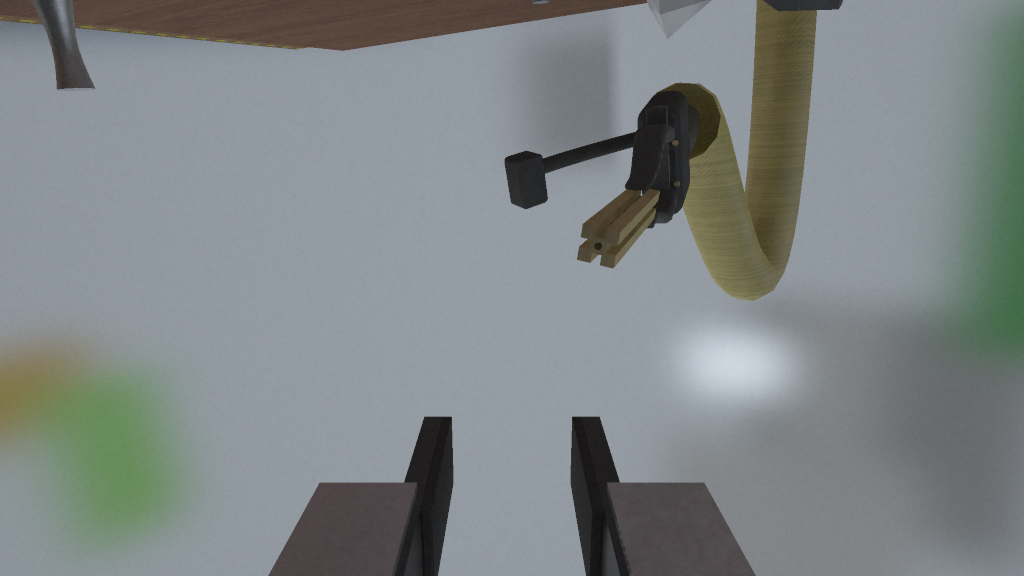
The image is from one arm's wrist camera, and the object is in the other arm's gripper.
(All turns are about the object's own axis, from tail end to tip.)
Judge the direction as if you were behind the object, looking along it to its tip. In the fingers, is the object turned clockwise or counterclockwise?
counterclockwise

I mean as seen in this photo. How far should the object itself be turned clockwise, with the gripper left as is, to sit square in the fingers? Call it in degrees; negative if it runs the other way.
-13.2

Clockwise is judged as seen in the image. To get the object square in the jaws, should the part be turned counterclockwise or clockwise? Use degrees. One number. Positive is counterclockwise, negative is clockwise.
13.2

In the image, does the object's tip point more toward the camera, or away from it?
toward

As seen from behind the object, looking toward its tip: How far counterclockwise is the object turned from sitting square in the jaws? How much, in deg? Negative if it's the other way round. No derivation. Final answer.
13.2
